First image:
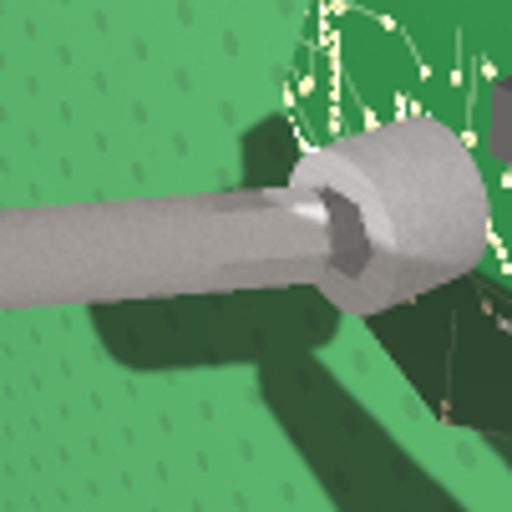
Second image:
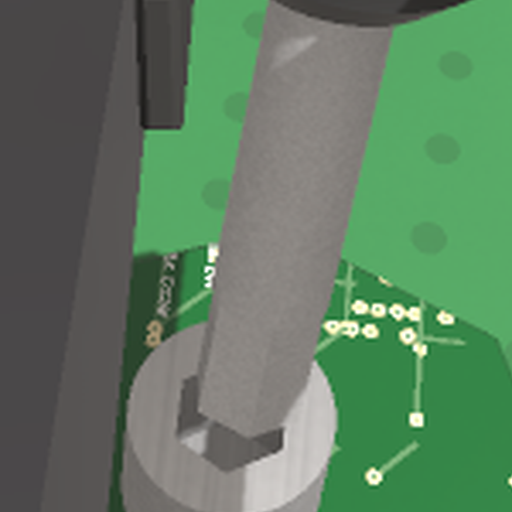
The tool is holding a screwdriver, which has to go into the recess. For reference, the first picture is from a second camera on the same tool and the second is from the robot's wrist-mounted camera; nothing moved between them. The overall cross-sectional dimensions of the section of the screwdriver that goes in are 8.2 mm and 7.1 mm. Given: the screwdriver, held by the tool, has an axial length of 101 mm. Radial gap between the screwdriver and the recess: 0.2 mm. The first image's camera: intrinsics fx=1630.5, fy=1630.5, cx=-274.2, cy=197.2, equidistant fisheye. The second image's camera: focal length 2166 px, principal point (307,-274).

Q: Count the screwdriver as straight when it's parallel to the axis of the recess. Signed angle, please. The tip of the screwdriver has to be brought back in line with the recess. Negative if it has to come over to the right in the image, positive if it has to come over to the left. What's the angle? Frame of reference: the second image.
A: -2°
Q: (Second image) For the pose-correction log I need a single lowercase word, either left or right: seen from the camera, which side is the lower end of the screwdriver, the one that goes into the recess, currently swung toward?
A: left
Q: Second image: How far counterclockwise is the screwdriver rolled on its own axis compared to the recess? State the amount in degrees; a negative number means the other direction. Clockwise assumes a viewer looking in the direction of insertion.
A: +5
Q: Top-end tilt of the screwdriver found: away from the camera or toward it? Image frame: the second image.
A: The top end is tilted 22° away from the camera.
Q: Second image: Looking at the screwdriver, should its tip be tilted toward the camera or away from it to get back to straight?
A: away
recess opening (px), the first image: (340,233)
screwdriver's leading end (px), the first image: (320,232)
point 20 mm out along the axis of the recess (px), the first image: (148,308)
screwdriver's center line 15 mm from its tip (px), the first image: (149,247)
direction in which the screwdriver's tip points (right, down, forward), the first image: [1.00, -0.08, -0.05]
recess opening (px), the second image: (232,414)
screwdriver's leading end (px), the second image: (246,401)
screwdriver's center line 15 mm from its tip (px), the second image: (283,230)
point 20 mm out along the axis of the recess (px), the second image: (255,271)
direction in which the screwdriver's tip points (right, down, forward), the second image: [-0.18, 0.89, 0.41]
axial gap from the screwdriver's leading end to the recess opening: 2 mm
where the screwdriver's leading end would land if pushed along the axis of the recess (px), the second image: (243,416)
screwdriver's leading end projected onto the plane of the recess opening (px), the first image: (340,224)
